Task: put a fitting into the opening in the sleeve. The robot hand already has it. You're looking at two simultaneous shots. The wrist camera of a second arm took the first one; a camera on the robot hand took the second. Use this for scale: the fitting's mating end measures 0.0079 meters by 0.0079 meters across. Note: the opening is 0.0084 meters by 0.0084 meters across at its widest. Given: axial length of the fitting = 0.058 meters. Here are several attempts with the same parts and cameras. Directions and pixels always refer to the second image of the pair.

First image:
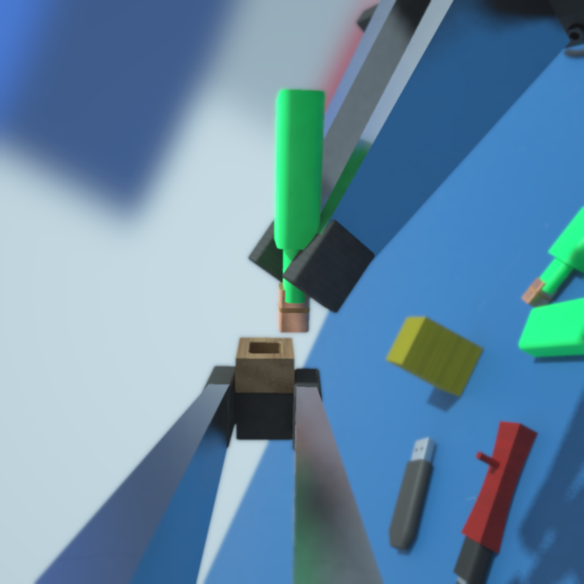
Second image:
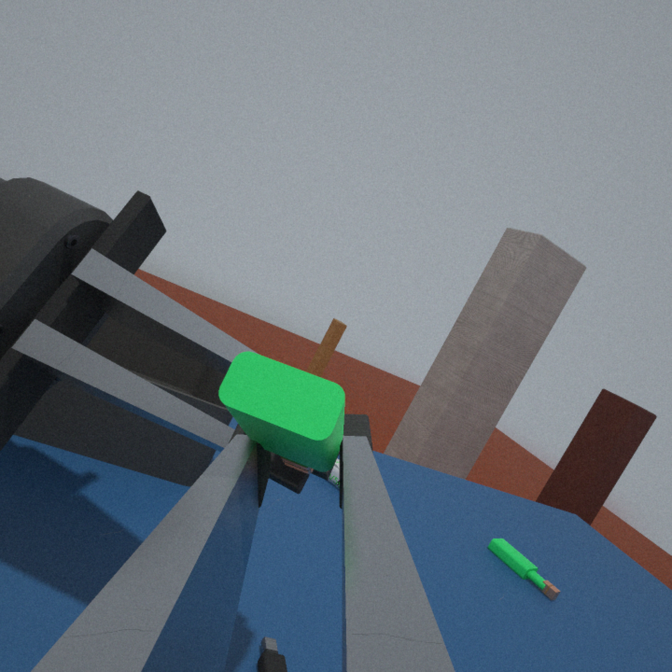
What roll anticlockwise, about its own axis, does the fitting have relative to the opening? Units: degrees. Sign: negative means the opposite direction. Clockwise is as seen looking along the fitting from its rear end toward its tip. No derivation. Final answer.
2
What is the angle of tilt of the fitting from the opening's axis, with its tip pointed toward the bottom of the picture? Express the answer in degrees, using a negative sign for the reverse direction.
0
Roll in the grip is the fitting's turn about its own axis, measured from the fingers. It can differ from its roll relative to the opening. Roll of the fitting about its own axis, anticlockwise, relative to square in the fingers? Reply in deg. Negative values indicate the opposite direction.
-21
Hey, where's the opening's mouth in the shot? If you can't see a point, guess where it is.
(312, 433)

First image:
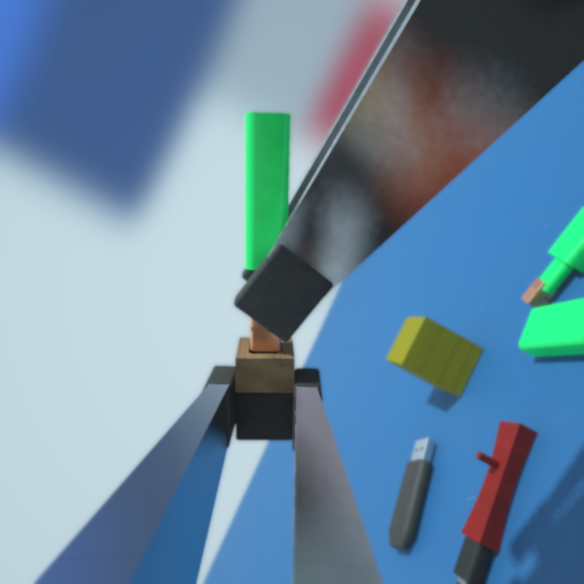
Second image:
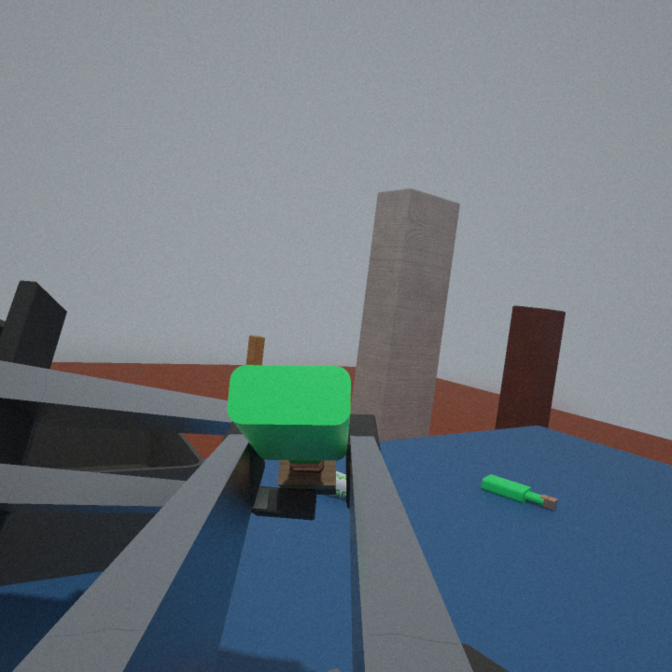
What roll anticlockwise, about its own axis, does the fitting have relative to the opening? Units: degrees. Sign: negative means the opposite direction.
0
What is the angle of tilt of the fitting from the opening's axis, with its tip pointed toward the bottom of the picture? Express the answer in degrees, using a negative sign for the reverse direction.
0
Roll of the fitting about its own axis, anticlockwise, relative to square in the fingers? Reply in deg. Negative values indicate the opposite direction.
0
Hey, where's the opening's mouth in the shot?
(307, 455)

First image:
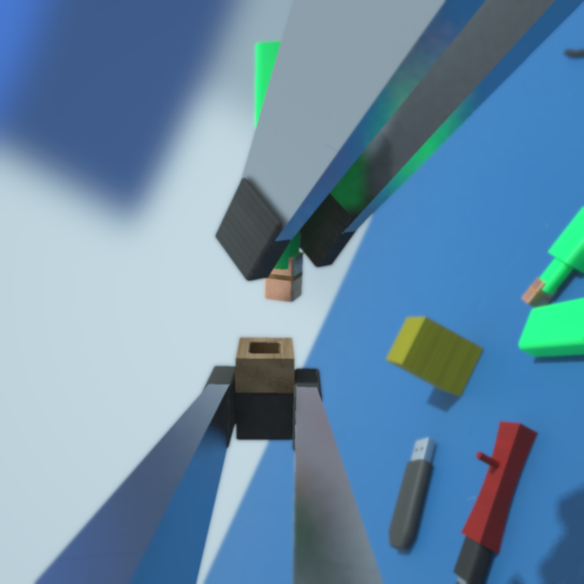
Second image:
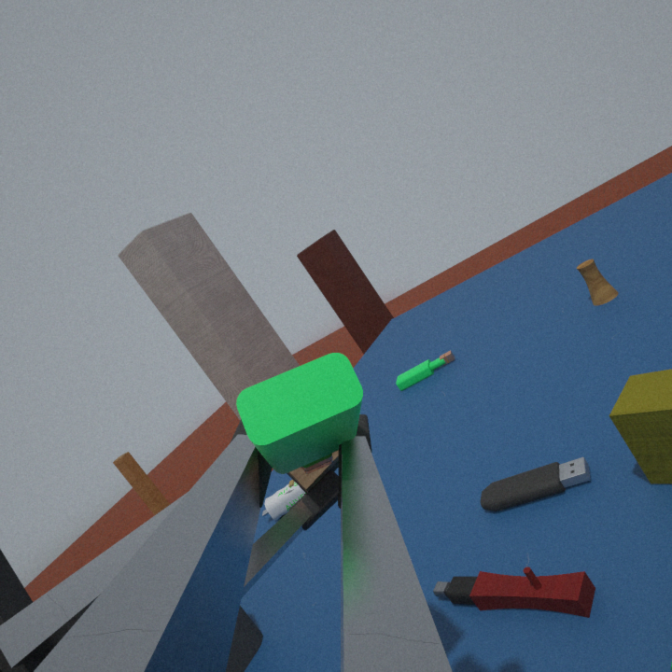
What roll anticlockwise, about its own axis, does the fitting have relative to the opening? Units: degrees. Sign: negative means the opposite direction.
-22
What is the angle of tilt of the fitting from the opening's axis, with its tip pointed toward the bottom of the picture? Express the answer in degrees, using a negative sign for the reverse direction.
-1
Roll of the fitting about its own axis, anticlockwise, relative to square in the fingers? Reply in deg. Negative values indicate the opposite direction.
25
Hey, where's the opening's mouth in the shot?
(306, 451)

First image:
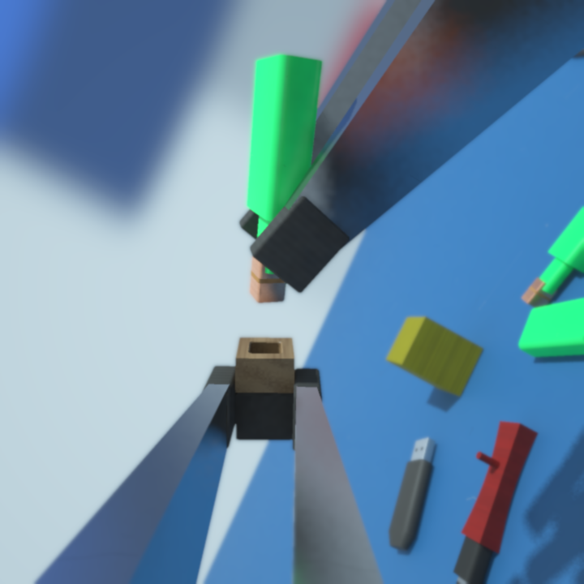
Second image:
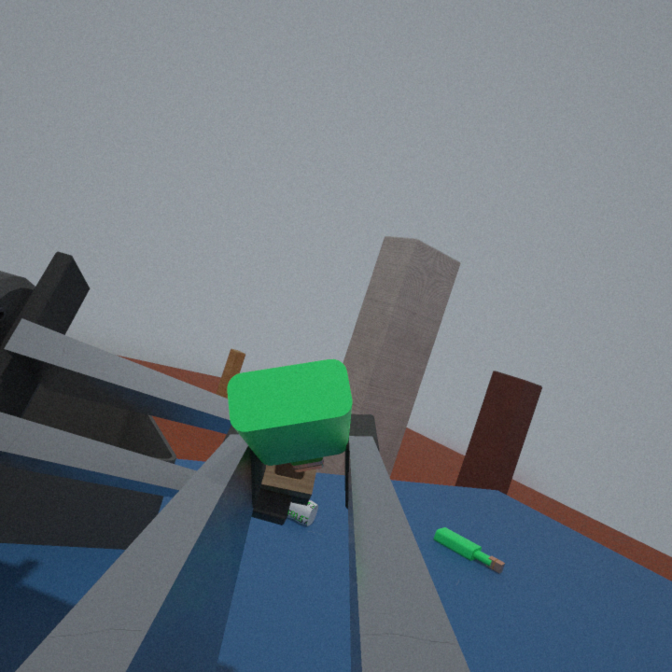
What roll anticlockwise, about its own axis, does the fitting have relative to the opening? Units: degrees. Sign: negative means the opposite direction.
20
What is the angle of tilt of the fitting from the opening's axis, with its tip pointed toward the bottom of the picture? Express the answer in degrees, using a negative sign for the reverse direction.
-3
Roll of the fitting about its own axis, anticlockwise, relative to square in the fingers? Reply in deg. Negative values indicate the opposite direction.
10
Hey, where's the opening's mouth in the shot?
(291, 462)

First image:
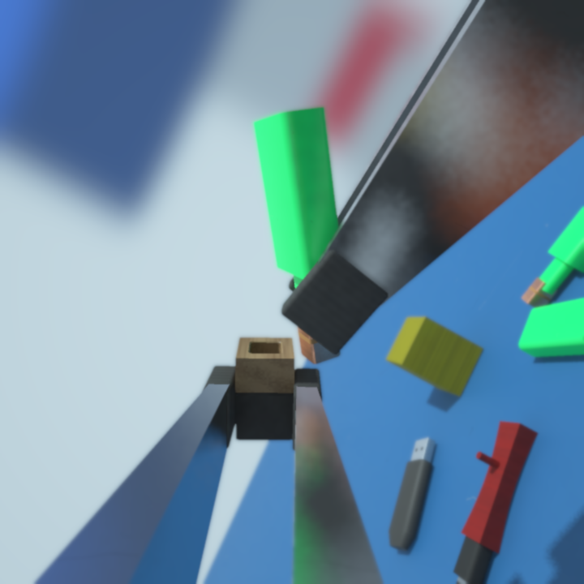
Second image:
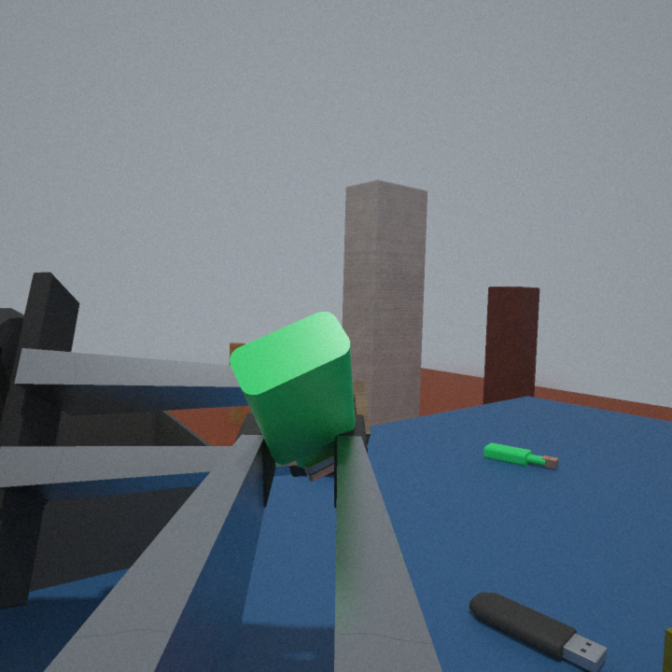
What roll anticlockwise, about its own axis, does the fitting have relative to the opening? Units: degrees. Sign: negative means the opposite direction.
22
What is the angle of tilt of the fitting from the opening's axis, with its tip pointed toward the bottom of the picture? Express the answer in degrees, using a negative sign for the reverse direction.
10
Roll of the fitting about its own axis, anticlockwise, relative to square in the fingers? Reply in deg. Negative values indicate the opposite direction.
27
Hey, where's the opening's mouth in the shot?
(340, 409)

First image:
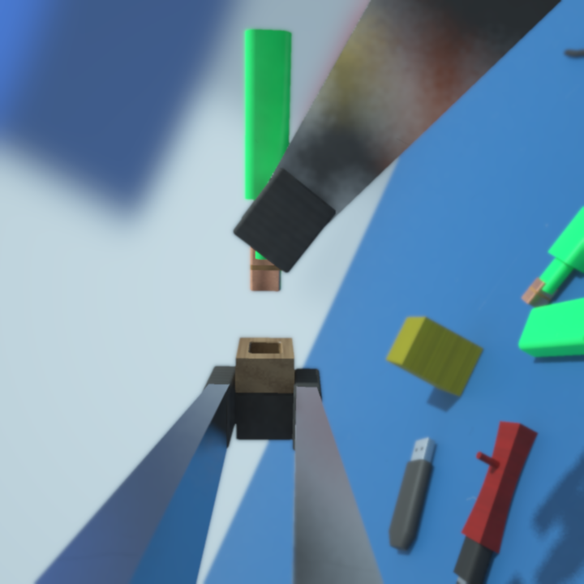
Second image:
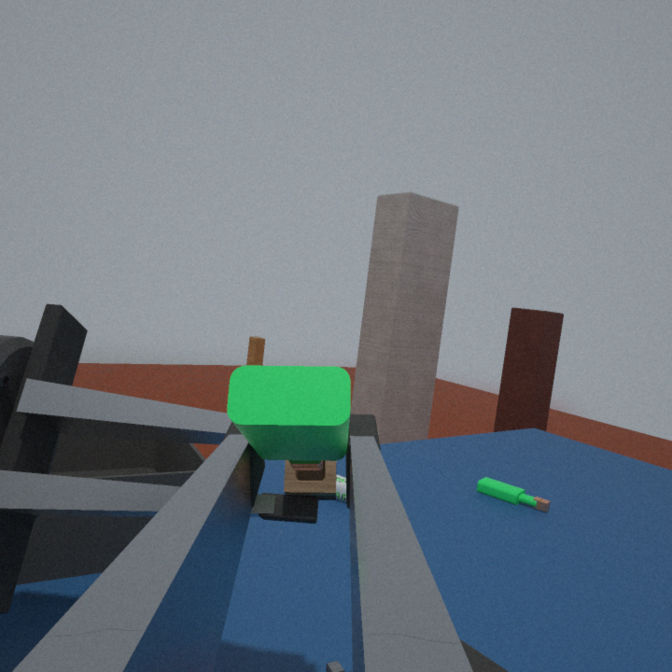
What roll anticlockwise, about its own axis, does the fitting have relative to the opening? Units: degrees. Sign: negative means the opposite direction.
0
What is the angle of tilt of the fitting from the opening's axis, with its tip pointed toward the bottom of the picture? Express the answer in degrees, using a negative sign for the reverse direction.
0
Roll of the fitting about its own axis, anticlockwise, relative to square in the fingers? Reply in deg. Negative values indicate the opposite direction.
0
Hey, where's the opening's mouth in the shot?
(310, 465)
